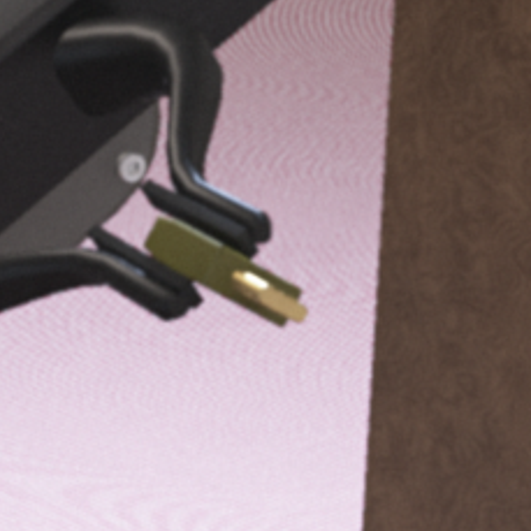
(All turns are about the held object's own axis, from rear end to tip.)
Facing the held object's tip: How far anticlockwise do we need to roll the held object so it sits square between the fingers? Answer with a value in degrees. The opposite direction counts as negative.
-25
